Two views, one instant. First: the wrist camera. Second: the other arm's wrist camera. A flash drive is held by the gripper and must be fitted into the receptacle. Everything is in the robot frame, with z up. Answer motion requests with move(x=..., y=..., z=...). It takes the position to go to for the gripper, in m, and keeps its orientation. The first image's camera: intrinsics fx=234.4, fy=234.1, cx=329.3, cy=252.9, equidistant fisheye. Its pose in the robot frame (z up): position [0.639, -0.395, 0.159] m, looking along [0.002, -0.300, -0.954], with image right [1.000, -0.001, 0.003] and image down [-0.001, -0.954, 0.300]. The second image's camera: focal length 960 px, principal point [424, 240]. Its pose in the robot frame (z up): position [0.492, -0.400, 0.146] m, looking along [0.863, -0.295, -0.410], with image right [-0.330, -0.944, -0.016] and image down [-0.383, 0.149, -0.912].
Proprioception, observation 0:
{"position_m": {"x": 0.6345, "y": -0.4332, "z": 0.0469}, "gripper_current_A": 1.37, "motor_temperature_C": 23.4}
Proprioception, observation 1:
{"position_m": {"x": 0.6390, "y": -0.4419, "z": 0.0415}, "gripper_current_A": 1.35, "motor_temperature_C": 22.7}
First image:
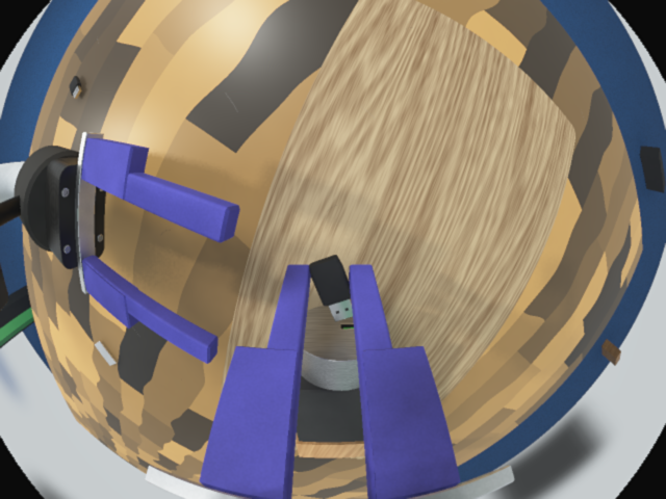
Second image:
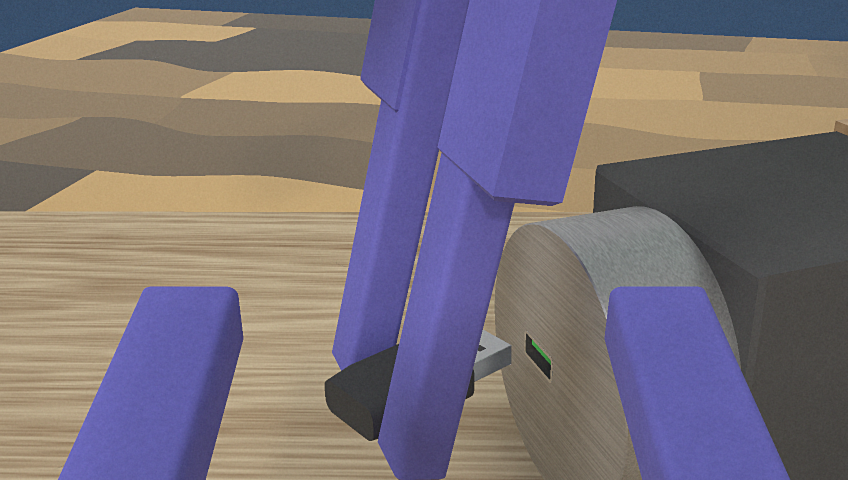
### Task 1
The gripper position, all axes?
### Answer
{"x": 0.6390, "y": -0.4419, "z": 0.0415}
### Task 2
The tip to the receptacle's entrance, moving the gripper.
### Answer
move(x=0.6434, y=-0.4547, z=0.0332)
